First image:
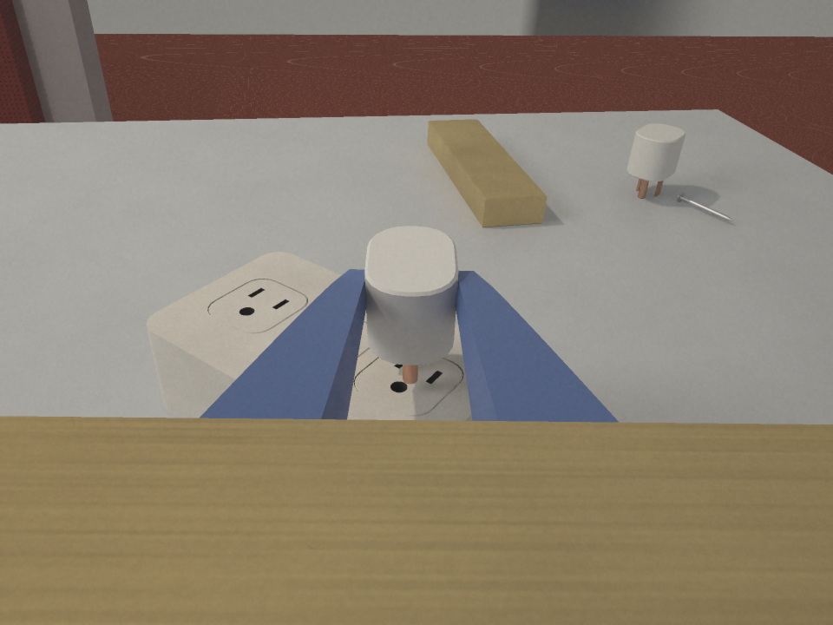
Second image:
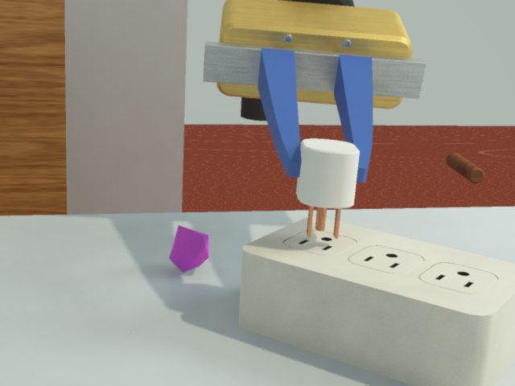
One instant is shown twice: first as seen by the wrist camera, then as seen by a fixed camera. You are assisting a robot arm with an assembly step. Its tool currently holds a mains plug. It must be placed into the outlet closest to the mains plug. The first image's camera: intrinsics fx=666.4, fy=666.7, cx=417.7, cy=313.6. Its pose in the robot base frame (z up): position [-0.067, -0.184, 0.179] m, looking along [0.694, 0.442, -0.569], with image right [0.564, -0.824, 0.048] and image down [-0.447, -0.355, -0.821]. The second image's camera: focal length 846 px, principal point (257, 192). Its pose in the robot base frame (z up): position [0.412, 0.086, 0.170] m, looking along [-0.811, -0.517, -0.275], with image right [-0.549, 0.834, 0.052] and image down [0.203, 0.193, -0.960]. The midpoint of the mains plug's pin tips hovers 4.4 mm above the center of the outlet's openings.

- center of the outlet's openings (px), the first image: (409, 377)
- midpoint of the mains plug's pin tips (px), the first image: (410, 367)
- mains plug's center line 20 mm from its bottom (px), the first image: (411, 318)
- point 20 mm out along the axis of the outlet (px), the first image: (412, 327)
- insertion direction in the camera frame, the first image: [-0.05, 0.82, 0.57]
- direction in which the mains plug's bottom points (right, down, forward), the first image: [-0.02, 0.79, 0.62]
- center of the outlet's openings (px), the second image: (320, 242)
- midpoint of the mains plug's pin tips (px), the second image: (320, 233)
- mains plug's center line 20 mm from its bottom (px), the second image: (325, 192)
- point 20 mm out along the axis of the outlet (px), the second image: (323, 202)
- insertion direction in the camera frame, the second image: [-0.05, 0.96, 0.28]
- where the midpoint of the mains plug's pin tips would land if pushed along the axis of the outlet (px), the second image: (320, 242)
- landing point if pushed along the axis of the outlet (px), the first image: (409, 377)

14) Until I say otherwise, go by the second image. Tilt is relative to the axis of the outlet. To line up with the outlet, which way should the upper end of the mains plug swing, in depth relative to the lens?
Toward the lens

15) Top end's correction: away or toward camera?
toward

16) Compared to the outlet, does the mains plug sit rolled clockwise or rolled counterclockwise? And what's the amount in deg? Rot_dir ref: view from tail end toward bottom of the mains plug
counterclockwise, 35°
